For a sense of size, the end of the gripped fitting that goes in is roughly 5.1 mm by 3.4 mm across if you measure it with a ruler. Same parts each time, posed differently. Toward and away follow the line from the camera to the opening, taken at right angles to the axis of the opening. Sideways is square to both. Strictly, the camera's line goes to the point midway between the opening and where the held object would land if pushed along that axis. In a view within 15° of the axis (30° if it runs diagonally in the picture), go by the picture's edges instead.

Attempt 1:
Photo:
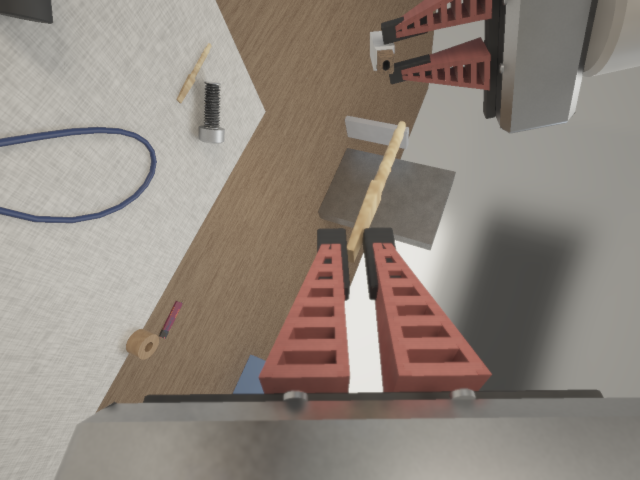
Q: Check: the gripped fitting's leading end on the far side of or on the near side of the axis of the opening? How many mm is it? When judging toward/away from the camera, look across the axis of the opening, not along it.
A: 4 mm to the far side
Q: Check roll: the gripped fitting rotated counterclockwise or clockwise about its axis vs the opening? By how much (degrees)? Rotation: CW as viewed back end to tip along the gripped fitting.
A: 1 degree counterclockwise
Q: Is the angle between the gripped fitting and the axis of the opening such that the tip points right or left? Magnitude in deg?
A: 20 degrees right

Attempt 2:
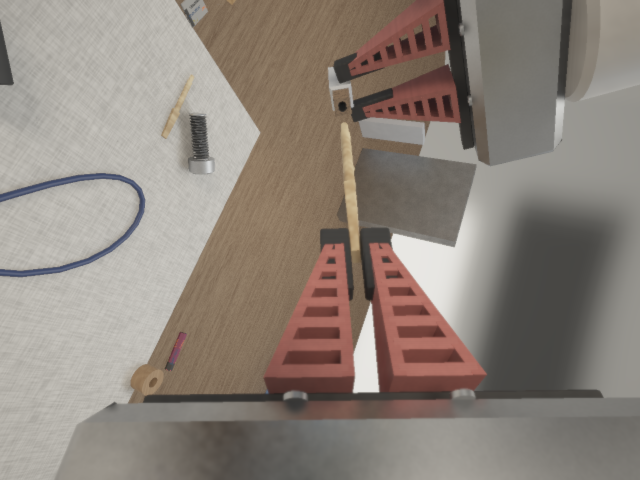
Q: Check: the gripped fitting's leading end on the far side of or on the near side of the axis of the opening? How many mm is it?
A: 0 mm
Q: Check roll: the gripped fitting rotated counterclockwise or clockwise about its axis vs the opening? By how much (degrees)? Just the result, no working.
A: 0 degrees
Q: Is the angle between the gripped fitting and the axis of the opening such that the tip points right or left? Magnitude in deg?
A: 0 degrees

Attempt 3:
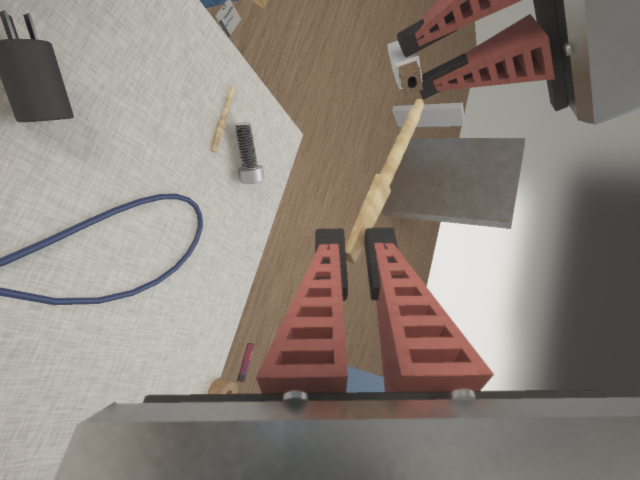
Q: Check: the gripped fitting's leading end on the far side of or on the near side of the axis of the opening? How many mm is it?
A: 1 mm to the far side
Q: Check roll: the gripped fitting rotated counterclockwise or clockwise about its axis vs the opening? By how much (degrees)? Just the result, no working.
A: 1 degree counterclockwise
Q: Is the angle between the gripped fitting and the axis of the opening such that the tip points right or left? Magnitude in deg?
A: 28 degrees right
